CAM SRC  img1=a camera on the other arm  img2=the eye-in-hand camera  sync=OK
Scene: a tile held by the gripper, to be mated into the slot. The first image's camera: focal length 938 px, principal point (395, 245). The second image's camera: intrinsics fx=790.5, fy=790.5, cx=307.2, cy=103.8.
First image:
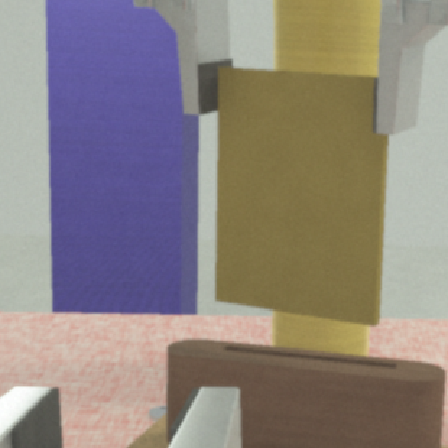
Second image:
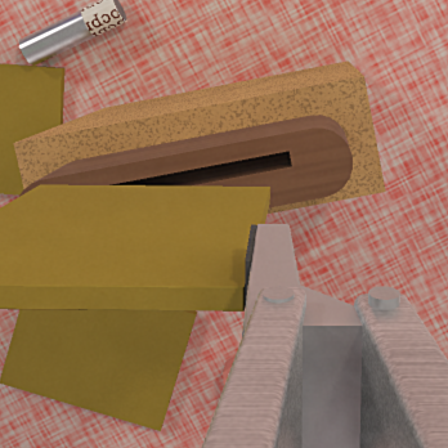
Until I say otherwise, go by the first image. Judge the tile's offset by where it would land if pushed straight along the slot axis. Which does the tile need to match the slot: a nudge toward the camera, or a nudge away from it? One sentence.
It needs a nudge toward the camera.

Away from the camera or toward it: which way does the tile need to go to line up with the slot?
toward

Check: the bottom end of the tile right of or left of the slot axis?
left

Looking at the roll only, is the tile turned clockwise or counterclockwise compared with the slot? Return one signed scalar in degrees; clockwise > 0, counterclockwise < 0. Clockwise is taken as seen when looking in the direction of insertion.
11

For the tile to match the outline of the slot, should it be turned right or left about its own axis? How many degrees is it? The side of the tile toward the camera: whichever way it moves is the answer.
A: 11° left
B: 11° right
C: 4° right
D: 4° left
B
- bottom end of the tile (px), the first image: (295, 312)
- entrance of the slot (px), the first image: (309, 356)
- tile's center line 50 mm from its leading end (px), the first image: (299, 174)
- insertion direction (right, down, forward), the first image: [-0.05, 0.98, 0.20]
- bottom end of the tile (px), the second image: (155, 193)
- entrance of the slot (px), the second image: (184, 178)
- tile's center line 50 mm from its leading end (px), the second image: (109, 242)
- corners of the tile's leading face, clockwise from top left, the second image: (40, 184), (270, 186), (270, 202), (40, 200)
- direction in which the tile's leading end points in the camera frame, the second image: [0.00, -0.10, 1.00]
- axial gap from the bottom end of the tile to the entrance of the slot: 16 mm
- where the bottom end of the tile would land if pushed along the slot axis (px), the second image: (165, 182)
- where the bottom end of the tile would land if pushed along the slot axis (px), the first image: (293, 355)
